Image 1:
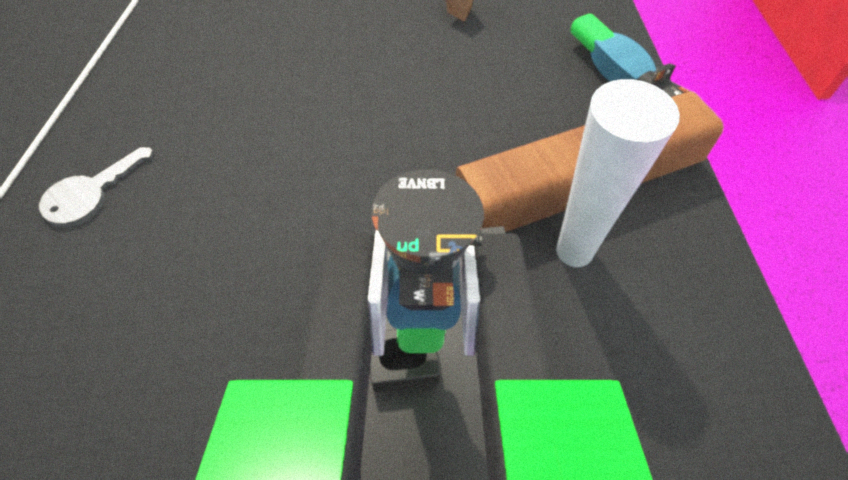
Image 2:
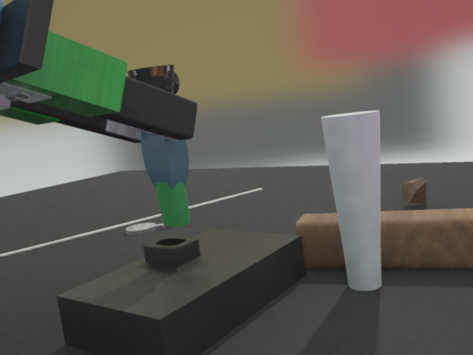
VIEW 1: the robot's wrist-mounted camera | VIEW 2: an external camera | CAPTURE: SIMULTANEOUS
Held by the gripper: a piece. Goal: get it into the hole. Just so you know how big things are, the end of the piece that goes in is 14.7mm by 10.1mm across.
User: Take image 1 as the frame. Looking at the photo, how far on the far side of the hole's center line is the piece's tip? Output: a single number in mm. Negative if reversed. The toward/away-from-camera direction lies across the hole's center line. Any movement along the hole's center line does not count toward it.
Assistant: 1
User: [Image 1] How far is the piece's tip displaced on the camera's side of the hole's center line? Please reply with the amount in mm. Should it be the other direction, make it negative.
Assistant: -1
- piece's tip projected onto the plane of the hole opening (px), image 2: (179, 242)
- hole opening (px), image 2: (170, 241)
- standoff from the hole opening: 10 mm
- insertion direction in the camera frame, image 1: [0.00, 0.54, 0.84]
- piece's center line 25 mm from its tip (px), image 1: (422, 307)
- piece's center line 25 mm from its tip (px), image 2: (168, 173)
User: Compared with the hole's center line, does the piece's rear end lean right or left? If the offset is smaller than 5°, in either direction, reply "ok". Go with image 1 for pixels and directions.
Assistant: ok
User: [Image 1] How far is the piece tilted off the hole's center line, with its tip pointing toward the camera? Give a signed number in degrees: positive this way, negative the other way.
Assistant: -3
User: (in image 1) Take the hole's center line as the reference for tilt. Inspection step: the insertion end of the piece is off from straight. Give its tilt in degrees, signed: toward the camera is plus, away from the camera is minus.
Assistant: -3°
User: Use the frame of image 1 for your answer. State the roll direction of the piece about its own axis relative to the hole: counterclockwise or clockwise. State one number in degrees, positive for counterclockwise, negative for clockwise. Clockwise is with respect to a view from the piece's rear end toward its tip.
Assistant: -8
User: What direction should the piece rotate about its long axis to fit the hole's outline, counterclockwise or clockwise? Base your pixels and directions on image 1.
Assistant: counterclockwise
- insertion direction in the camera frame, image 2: [0.12, 0.98, 0.14]
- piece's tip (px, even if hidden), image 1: (420, 338)
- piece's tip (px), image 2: (176, 223)
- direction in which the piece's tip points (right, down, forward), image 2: [0.14, 0.97, 0.19]
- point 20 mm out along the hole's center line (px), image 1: (400, 328)
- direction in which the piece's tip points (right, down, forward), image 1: [-0.03, 0.50, 0.87]
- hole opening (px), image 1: (402, 353)
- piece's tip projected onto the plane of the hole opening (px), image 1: (420, 350)
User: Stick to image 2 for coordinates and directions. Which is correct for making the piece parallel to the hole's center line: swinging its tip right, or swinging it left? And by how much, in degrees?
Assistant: 1° left
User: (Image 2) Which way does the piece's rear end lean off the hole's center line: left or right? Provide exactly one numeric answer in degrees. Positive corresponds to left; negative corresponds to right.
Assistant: 1
